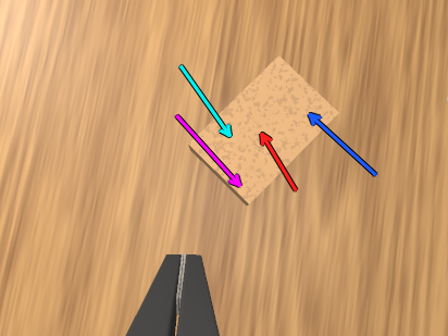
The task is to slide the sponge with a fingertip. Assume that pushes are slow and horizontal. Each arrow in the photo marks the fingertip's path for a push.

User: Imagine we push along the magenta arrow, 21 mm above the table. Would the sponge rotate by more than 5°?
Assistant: Yes
